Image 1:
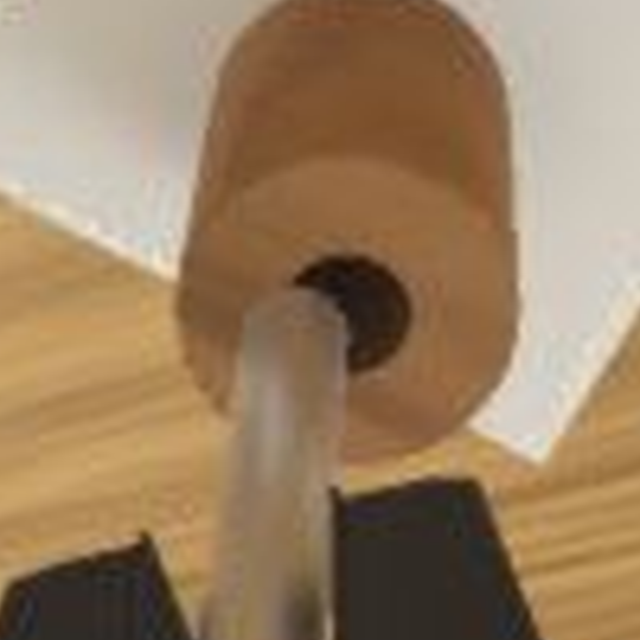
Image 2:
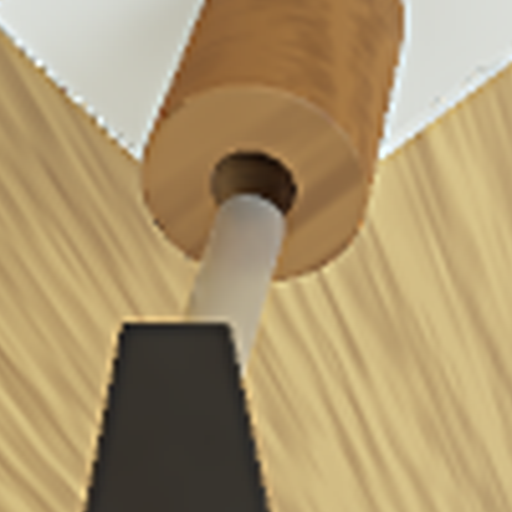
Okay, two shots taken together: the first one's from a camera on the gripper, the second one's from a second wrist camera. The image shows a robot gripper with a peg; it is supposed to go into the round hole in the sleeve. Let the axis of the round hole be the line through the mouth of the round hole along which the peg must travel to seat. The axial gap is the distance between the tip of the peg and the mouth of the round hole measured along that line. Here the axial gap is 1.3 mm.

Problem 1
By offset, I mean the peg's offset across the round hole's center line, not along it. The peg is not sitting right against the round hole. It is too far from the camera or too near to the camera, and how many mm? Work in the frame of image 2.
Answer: Too far from the camera, by 3.3 mm.

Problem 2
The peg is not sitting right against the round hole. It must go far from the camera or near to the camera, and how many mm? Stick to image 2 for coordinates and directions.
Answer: Near to the camera, by 3.3 mm.

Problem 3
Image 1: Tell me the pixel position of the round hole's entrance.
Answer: (346, 314)

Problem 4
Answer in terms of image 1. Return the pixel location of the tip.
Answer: (294, 335)

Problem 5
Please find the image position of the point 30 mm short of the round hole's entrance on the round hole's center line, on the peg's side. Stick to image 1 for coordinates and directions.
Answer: (330, 535)

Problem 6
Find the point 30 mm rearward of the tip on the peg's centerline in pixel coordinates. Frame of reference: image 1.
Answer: (270, 559)

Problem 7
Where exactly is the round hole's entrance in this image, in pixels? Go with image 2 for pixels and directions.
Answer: (252, 188)

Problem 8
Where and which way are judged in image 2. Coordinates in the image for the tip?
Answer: (249, 225)

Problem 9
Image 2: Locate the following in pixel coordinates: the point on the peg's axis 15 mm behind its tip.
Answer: (222, 315)

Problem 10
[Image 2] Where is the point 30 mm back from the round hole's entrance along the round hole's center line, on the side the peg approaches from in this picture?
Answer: (194, 376)

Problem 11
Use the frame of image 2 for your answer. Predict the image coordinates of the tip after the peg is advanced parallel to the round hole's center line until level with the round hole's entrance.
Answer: (252, 217)

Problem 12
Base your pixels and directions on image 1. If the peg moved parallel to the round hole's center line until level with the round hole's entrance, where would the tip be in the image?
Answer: (295, 327)

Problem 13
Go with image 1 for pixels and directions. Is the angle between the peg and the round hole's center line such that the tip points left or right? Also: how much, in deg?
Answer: 0°

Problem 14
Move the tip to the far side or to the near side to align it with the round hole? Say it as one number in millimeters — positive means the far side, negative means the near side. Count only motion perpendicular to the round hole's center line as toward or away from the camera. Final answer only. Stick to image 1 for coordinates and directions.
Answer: -1.2

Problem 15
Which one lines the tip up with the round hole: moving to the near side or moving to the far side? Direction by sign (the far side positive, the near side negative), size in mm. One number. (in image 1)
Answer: -1.2
